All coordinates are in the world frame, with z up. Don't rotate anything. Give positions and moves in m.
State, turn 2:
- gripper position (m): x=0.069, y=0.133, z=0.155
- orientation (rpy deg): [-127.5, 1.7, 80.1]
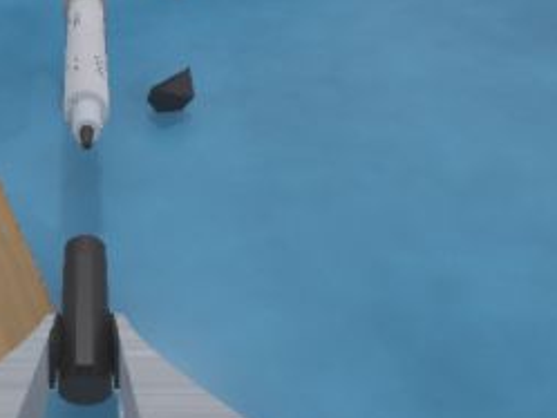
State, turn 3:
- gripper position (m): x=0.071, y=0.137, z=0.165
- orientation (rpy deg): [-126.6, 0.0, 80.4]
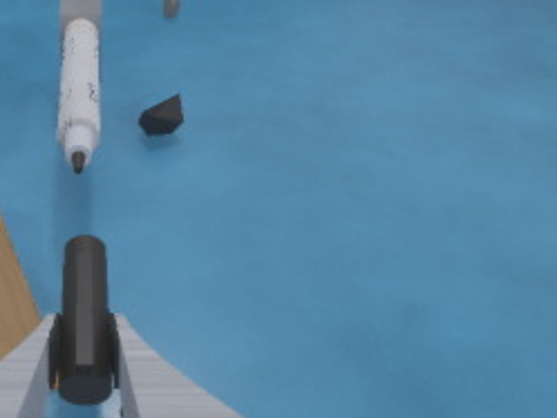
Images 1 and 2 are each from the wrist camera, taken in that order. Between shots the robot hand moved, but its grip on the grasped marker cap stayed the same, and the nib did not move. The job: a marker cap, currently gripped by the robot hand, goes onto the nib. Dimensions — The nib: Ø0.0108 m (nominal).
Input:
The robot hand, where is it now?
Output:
x=0.071, y=0.137, z=0.165
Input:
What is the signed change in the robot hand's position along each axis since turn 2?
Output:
x=0.002, y=0.004, z=0.010
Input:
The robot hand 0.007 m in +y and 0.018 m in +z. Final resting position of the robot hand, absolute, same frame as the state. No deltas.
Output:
x=0.071, y=0.144, z=0.183
